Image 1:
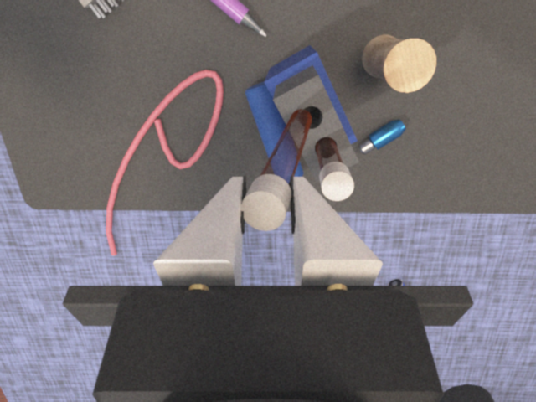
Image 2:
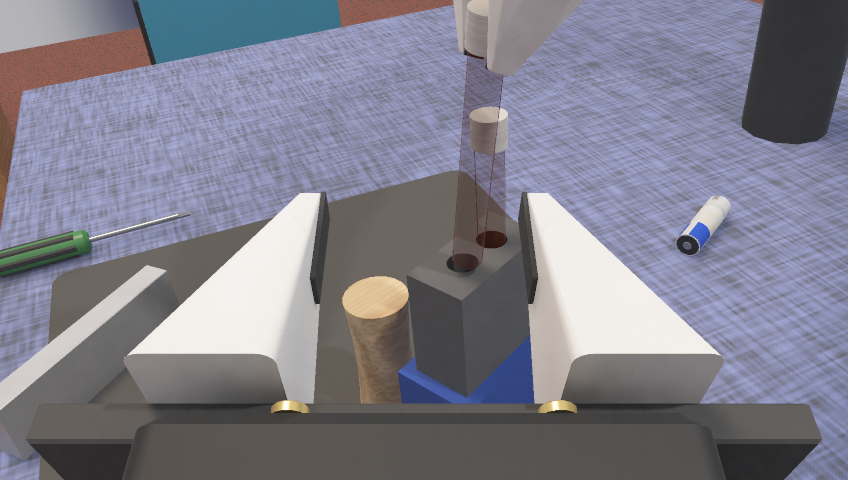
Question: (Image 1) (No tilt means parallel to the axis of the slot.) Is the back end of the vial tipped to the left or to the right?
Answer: left

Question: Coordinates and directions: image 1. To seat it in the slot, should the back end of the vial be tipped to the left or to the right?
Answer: right

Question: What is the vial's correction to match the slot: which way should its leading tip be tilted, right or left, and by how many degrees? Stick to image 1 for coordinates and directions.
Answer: Left, 8.4 degrees

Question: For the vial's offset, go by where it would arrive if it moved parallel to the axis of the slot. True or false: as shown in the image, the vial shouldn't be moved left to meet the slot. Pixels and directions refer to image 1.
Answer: True

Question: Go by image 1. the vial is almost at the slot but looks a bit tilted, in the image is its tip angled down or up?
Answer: its tip is angled up.

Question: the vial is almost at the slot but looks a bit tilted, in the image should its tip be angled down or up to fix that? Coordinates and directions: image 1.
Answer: its tip should be angled down.
